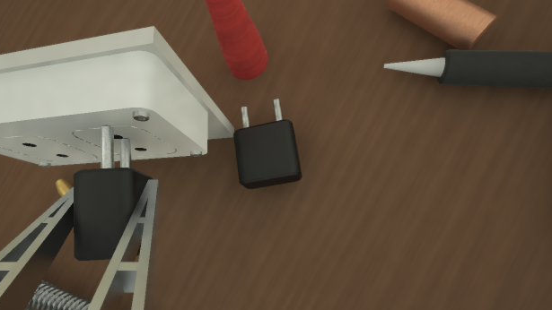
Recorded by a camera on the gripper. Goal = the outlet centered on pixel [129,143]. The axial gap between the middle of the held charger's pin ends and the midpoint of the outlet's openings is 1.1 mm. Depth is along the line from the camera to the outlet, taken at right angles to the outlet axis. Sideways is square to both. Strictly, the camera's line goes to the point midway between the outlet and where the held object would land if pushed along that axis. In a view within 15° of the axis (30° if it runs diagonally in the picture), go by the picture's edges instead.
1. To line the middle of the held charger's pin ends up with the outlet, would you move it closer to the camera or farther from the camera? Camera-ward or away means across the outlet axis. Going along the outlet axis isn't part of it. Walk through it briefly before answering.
Tip at x=116, y=133, outlet at x=129, y=143
Gap along the axis ≈ 1.1 mm
Pushed straight in, it lands at x=117, y=130
Its miss has a component of 11.6 px closer to the camera
Scale that way ≈ 0.72 px/mm
Offset = 11.6 / 0.72 = 16.1 mm
So: Farther

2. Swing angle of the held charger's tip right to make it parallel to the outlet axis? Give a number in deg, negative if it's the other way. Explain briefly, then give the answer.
Tip at x=116, y=133
30 mm back along its center line: x=118, y=209
If it were straight, that would be at x=111, y=209
The difference has a component of 6.9 px right
At about 2.82 px/mm, that's 6.9 / 2.82 = 2.4 mm
Its tail end leans asin(2.4 / 30) = 5° that way, so its tip points left
So: 5

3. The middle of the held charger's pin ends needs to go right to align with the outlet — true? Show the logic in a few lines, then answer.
Tip at x=116, y=133, outlet at x=129, y=143
Gap along the axis ≈ 1.1 mm
Pushed straight in, it lands at x=117, y=130
Its miss has a component of 12.8 px left
Scale that way ≈ 2.55 px/mm
Offset = 12.8 / 2.55 = 5.0 mm
So: Yes

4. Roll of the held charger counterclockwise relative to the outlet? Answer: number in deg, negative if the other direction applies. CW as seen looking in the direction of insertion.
-15

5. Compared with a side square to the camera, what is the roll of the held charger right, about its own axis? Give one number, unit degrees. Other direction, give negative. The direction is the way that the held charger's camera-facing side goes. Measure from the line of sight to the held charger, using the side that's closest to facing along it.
-20
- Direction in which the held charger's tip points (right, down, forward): [-0.06, -0.99, 0.10]
